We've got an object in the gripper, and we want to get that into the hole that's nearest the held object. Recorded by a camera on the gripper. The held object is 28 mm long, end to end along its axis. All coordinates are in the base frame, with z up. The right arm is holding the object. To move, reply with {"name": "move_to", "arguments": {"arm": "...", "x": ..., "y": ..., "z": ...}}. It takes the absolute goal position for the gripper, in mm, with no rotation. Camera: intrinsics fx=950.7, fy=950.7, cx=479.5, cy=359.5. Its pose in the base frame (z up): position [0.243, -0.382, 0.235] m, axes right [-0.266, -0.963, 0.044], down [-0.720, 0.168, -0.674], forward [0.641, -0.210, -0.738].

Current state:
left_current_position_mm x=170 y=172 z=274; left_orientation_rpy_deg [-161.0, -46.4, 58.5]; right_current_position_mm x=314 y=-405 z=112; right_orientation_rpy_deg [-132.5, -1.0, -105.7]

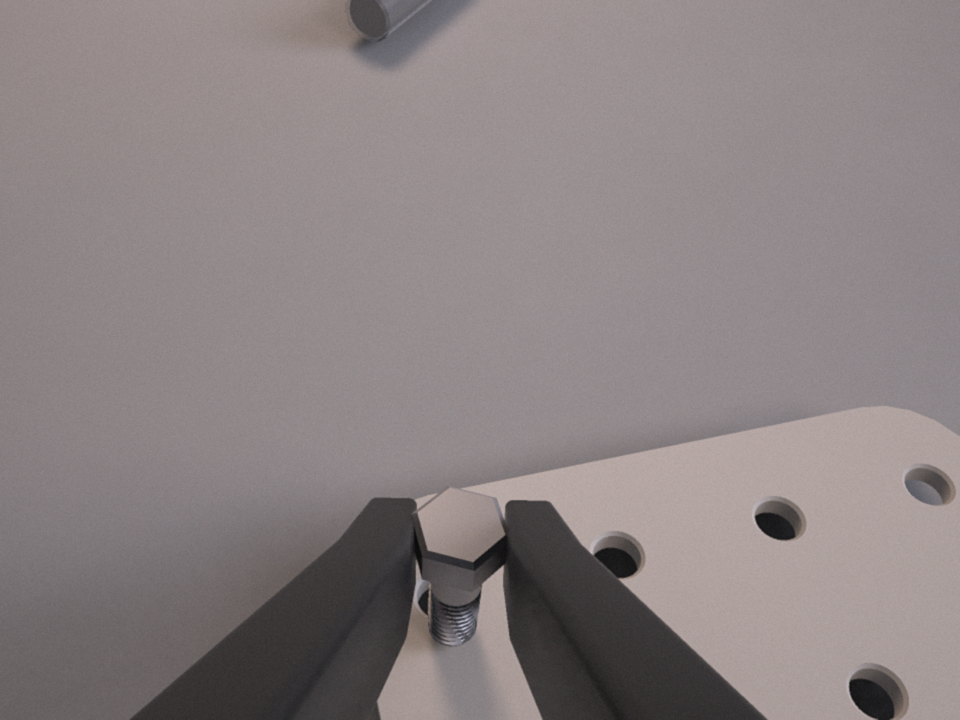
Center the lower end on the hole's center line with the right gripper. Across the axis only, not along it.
{"name": "move_to", "arguments": {"arm": "right", "x": 320, "y": -405, "z": 112}}
